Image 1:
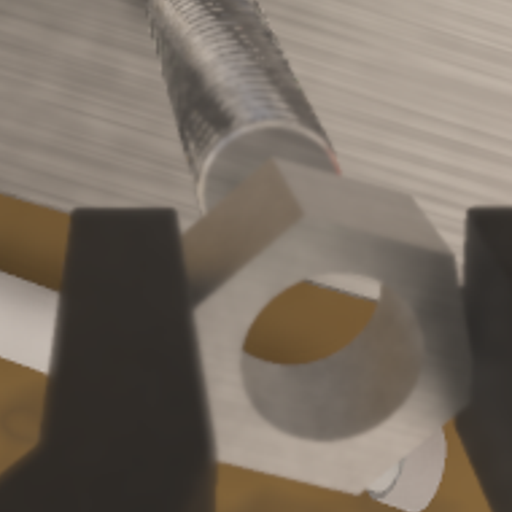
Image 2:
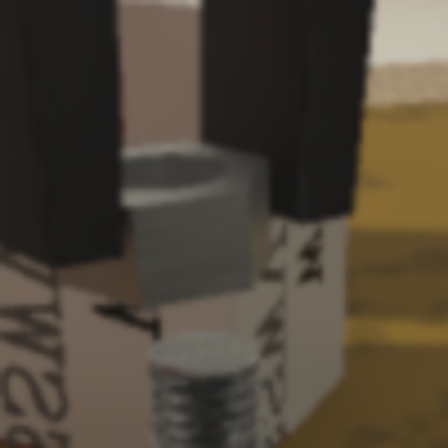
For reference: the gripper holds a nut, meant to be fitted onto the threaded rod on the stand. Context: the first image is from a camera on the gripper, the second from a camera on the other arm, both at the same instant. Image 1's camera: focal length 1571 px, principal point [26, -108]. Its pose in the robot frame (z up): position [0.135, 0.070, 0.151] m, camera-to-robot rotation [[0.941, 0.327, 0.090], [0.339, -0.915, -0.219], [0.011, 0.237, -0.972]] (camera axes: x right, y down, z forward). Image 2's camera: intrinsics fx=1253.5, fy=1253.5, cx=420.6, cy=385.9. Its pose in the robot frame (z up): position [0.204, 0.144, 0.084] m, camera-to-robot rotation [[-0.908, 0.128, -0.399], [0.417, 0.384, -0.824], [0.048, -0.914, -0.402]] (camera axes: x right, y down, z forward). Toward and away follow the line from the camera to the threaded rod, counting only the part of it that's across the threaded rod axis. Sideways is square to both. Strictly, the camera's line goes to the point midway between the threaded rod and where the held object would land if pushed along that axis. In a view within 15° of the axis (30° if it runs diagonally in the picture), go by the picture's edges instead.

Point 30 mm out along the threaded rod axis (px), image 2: [197, 51]
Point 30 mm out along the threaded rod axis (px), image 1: [350, 397]
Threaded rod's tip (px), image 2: [204, 349]
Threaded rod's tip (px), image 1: [270, 190]
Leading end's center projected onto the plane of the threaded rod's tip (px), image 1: [279, 241]
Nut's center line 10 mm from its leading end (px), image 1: [331, 357]
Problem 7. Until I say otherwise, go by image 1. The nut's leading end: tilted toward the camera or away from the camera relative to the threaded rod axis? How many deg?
Toward, 1°
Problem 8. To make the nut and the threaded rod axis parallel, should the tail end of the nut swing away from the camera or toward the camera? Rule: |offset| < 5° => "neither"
neither
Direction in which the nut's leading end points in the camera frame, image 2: [0.00, 0.90, 0.44]
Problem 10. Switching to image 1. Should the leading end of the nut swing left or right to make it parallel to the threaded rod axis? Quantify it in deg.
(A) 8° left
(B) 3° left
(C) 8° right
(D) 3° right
D
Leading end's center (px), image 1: [296, 287]
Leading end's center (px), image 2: [170, 268]
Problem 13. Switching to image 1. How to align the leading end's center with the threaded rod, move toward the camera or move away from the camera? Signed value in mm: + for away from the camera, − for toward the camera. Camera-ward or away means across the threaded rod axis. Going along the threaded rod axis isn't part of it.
-4.5
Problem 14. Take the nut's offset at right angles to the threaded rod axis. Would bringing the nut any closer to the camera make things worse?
No
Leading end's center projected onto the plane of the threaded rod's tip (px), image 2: [172, 339]
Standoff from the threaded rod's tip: 7.7 mm
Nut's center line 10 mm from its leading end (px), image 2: [161, 173]
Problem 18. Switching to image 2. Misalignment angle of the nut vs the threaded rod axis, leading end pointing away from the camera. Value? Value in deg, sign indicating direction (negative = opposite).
+2
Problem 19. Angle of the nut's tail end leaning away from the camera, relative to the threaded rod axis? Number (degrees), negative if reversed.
-2
